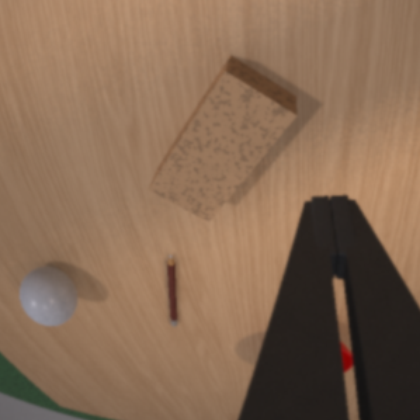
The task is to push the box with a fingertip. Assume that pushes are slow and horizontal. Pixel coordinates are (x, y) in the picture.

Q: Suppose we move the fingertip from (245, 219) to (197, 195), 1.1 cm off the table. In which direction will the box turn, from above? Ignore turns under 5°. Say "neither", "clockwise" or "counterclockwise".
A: clockwise
